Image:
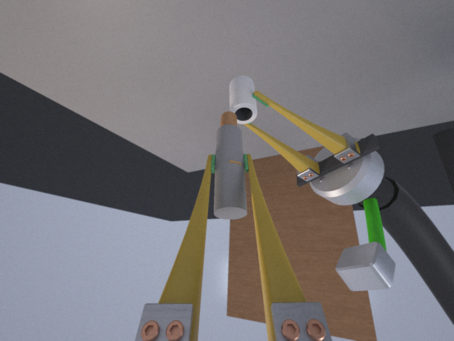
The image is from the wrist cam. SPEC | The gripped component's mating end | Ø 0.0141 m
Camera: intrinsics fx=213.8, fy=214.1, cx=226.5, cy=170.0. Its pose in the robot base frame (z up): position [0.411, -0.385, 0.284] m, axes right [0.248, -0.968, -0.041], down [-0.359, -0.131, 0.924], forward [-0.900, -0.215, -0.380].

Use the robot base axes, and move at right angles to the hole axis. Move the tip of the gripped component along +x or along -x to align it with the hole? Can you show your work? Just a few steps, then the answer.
Move right ≈ 13.1 mm, along [0.31, -0.95, -0.06]
Move to the far side ≈ -1.3 mm, along [-0.93, -0.32, 0.18]
x: 13.1 × 0.31 + -1.3 × -0.93 = 5.3 mm
Final answer: +x

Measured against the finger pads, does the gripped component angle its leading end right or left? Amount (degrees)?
0 deg

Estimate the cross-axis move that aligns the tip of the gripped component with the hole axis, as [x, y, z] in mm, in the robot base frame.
[5.2, -12.0, -1.0]

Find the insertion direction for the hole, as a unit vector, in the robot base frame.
[-0.19, 0.00, -0.98]

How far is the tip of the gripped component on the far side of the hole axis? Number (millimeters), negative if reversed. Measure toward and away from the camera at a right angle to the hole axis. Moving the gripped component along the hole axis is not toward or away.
1.3

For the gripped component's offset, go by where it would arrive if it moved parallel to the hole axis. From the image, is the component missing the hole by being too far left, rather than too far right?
Yes

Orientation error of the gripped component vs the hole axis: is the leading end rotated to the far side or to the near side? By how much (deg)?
0 deg

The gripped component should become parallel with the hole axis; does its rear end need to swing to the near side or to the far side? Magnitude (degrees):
0 deg

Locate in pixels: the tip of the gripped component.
(228, 117)

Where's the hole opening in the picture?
(243, 114)

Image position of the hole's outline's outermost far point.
(243, 120)

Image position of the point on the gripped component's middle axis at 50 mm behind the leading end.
(229, 164)

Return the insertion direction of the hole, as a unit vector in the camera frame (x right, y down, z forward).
[-0.01, -0.84, 0.55]

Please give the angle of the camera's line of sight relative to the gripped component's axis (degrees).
43 deg

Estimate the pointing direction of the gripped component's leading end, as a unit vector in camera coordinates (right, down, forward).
[-0.01, -0.84, 0.55]

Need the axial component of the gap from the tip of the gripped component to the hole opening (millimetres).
1.1 mm

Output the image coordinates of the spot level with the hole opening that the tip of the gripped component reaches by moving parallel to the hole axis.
(228, 116)

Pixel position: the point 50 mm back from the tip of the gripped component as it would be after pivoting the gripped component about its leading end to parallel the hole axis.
(229, 164)

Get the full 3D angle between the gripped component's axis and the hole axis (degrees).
0 deg
